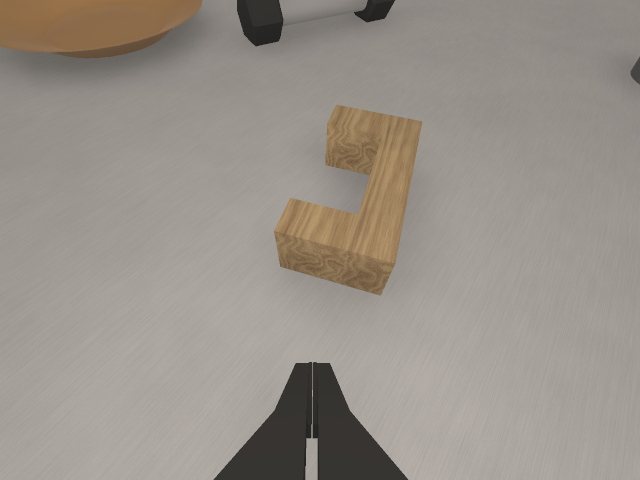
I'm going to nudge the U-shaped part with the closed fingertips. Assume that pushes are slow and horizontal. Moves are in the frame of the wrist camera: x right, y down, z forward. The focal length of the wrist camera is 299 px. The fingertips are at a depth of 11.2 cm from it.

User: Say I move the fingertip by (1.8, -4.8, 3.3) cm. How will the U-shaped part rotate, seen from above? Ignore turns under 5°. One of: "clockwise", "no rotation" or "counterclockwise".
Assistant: no rotation
